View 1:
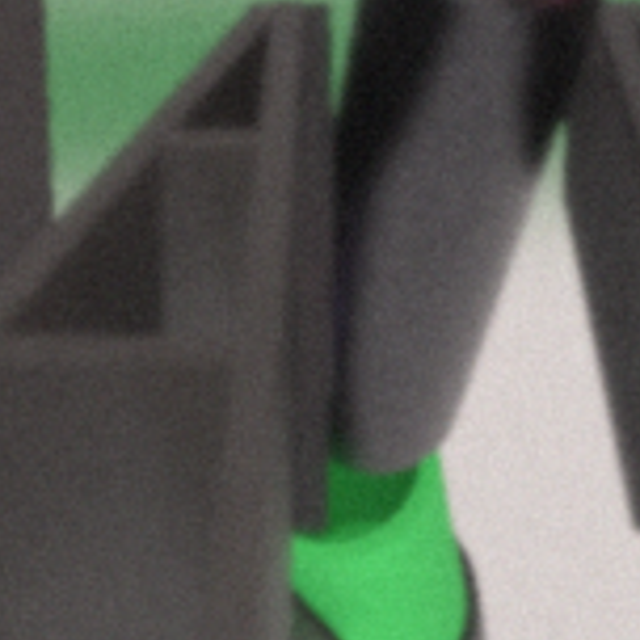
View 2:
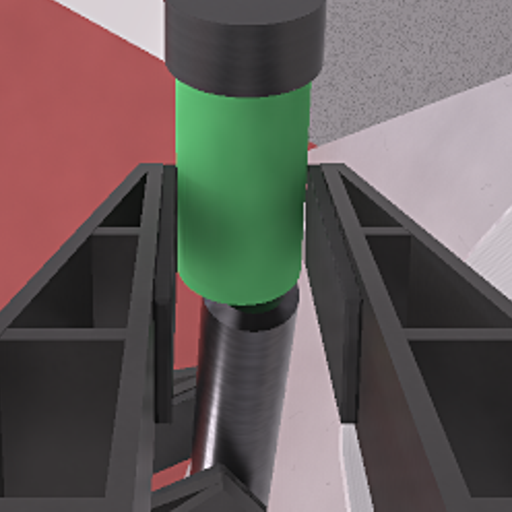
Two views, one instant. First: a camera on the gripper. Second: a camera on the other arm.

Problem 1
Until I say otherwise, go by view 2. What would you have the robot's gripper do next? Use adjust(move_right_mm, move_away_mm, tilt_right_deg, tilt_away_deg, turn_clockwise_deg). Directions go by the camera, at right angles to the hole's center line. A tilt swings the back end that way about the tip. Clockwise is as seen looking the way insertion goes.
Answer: adjust(-2.0, -4.2, 3, -12, 0)
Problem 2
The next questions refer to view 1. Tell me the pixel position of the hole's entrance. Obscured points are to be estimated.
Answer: (333, 455)
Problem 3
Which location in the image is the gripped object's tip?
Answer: (370, 393)
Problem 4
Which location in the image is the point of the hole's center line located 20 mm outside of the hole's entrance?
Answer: (306, 353)
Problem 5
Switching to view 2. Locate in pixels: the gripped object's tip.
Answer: (251, 282)
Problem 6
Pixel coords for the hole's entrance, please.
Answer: (239, 263)
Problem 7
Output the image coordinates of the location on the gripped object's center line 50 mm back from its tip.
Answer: (233, 452)
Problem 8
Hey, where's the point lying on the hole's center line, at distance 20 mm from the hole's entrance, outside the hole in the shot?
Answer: (236, 362)
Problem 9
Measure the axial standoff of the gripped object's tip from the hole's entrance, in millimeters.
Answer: 7.2 mm
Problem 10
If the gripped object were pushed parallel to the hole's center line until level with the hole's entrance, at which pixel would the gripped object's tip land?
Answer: (252, 246)
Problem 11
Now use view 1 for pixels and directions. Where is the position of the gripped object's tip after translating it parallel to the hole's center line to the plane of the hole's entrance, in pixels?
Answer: (378, 428)
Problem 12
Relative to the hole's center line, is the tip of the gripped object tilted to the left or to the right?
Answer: Left
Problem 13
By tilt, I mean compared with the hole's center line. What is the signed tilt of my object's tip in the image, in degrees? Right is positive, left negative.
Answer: -11°
